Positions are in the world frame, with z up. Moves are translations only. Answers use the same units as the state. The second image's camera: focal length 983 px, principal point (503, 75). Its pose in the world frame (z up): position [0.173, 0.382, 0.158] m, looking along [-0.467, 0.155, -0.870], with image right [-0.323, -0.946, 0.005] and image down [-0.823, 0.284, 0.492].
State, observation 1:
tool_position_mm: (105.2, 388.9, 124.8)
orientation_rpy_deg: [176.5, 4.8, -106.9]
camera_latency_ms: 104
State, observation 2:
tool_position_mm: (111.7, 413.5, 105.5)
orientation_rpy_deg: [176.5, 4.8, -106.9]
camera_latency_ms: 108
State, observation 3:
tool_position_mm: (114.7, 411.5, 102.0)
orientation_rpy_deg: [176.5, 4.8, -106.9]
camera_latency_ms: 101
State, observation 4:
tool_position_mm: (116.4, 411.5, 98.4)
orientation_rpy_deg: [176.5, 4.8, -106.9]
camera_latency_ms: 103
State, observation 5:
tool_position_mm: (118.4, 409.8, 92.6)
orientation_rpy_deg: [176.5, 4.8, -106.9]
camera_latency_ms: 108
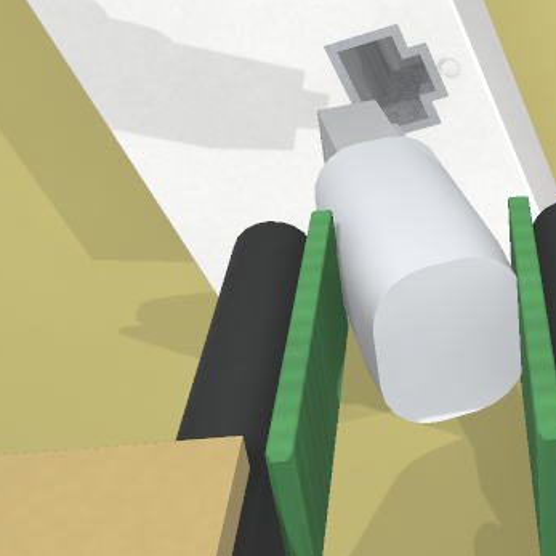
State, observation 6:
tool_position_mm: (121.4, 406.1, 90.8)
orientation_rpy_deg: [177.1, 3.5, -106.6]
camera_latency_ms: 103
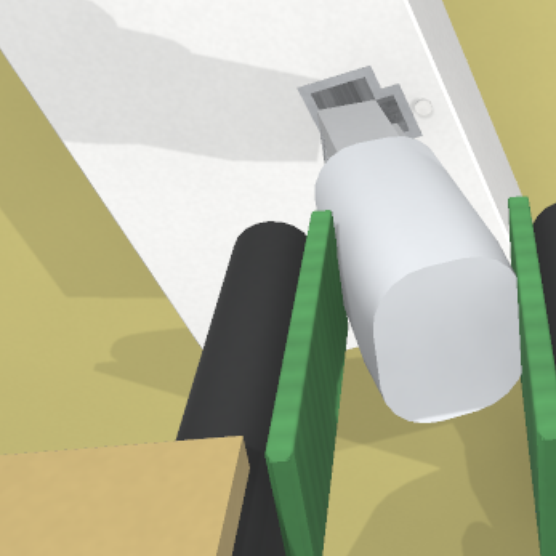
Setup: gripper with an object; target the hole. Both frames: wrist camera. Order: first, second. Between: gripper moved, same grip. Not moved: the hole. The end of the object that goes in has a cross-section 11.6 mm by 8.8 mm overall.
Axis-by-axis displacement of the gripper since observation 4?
(5.0, -5.4, -7.6)
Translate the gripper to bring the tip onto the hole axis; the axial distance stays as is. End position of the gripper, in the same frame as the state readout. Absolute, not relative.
(121.5, 406.1, 90.8)
